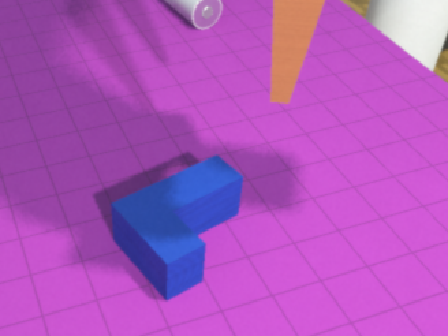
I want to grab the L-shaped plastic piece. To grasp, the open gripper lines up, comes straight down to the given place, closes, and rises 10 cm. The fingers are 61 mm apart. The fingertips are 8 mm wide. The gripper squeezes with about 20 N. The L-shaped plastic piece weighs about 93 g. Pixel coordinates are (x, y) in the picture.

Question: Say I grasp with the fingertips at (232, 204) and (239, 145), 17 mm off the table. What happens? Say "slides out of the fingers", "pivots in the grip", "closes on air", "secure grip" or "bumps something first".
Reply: bumps something first
